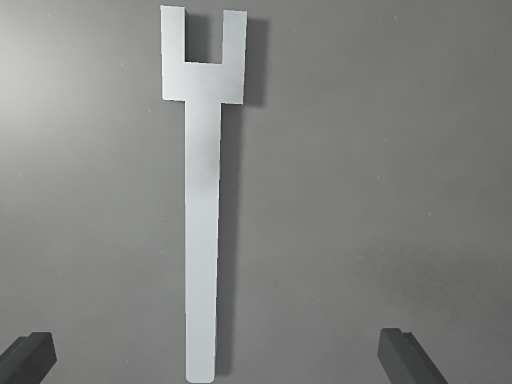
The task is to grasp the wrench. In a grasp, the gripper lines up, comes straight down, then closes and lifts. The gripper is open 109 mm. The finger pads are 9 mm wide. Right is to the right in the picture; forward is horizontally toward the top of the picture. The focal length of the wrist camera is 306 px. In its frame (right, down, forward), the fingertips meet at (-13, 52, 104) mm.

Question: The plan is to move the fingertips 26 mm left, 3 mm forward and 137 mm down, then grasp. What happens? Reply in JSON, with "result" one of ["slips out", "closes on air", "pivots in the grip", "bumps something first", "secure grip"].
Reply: {"result": "secure grip"}

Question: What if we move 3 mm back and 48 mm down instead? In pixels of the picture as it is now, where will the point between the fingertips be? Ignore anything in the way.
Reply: (228, 276)

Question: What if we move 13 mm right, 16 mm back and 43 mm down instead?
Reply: (254, 306)

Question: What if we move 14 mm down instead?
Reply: (222, 316)
